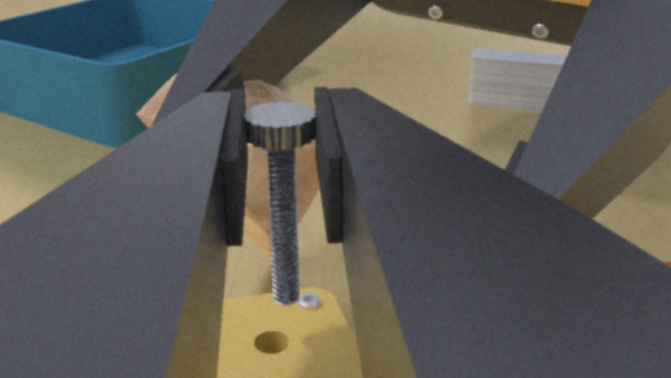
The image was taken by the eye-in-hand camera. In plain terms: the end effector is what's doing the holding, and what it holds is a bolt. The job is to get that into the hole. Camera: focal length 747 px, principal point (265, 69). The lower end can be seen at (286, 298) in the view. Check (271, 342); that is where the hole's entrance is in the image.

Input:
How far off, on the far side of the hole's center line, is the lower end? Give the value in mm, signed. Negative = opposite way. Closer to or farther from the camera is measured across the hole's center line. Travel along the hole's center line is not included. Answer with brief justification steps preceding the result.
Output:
Lower end at (286, 298), hole at (271, 342)
Gap along the axis ≈ 8.8 mm
Pushed straight in, it lands at (287, 340)
Its miss has a component of 1.2 px further from the camera
Scale that way ≈ 3.54 px/mm
Offset = 1.2 / 3.54 = 0.3 mm
So: 0.3

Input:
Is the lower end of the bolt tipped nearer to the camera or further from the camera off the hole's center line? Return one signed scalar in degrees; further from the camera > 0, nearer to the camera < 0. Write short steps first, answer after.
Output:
If it were straight, the bolt would be seen about 56° from end-on
It's seen about 56° from end-on
Its upper end leans 56 - 56 = 0°
So: 0

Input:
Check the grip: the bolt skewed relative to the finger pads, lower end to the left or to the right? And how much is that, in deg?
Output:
0 deg
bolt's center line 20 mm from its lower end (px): (282, 197)
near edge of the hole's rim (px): (271, 353)
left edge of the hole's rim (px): (253, 342)
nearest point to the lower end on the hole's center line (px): (269, 300)
